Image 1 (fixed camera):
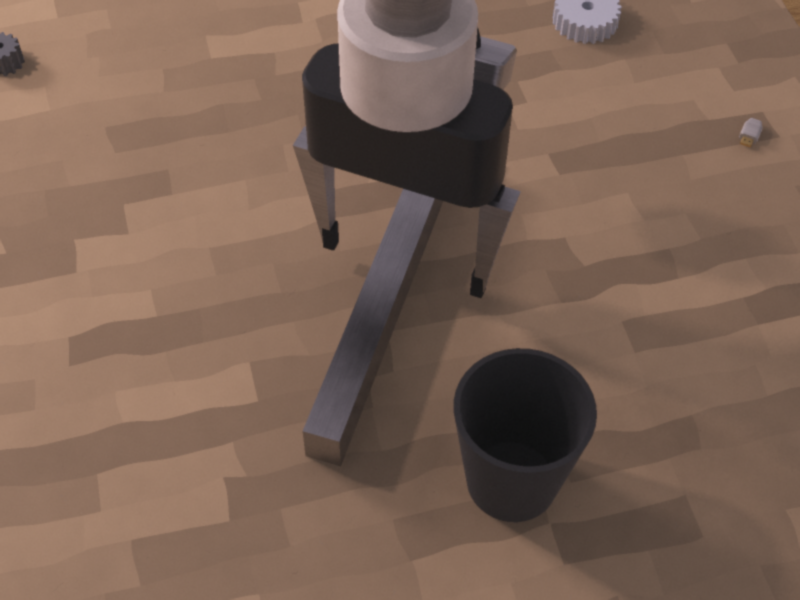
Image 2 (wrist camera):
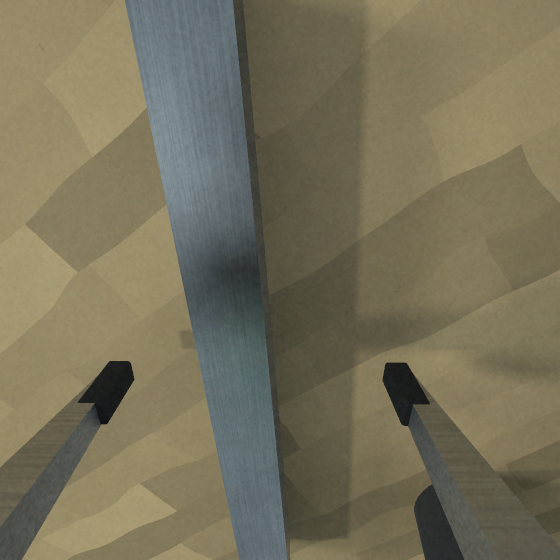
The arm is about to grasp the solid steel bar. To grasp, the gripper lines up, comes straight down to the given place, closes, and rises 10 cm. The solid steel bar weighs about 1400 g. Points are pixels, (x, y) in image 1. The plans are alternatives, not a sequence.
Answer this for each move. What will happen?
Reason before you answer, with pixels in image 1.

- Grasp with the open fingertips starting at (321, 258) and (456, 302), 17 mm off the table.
Way in: clear.
The fingers overlap it by 13 mm from their tips.
Width at the pads: 23 mm
Once gripped, the pads press on it about 5° from head-on.
Weight: about 1400 g
Center of mass: (389, 281), 1 mm horizontally from the middle of where it's gripped
The pads can hold that.
Answer: It's held firmly, and lifts cleanly.

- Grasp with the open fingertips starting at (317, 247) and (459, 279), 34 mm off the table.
Way in: clear.
Between the pads: nothing. They close 3 mm short of it.
Answer: The fingers miss it, and close on air.

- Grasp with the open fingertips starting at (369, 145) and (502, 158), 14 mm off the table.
Way in: clear.
The fingers overlap it by 17 mm from their tips.
Width at the pads: 23 mm
Once gripped, the pads press on it about 10° from head-on.
Weight: about 1400 g
Center of mass: (389, 281), 121 mm horizontally from the middle of where it's gripped
That's more twist than the pads can resist.
Answer: It swings in the fingers, since they grip too far from its center of mass.
